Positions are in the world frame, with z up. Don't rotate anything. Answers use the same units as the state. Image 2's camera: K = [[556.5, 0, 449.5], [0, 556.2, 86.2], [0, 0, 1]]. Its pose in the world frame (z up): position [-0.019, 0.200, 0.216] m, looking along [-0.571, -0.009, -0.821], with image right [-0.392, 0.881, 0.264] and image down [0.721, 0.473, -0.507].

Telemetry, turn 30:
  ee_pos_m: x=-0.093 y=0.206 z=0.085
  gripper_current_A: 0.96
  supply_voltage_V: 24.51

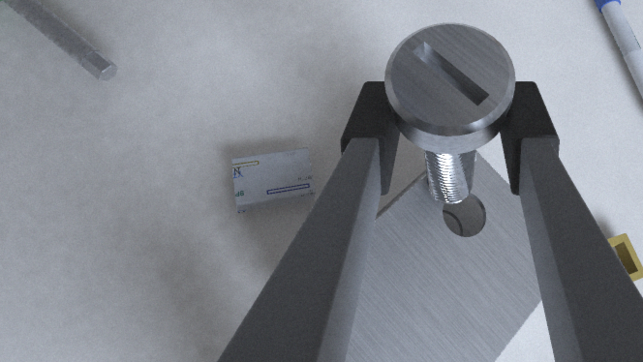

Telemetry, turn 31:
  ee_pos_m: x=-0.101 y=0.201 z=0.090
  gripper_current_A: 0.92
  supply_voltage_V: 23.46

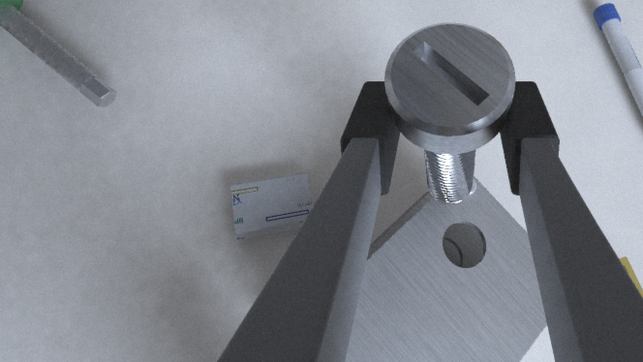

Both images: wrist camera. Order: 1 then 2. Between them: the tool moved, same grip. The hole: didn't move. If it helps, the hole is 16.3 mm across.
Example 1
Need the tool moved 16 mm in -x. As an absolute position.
x=-0.117 y=0.201 z=0.090

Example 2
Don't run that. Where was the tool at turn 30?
x=-0.093 y=0.206 z=0.085

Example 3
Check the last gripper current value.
0.92 A
